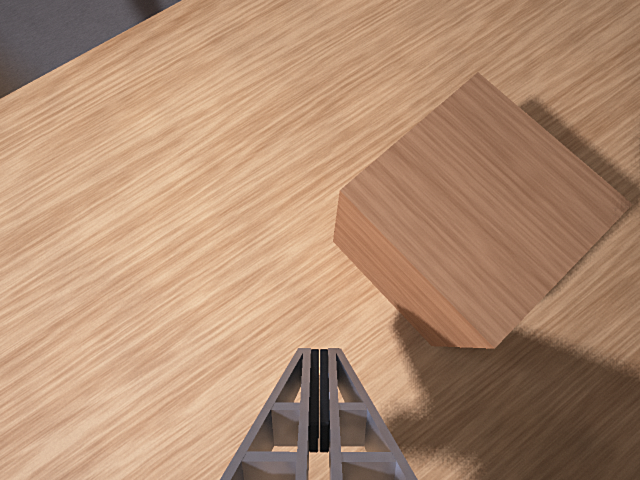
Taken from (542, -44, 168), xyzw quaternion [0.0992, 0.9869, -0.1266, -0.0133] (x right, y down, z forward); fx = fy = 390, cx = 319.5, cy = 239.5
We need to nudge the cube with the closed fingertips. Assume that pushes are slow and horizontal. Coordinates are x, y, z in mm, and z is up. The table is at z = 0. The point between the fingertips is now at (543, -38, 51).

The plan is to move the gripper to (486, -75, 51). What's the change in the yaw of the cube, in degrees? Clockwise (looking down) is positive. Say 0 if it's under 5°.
0
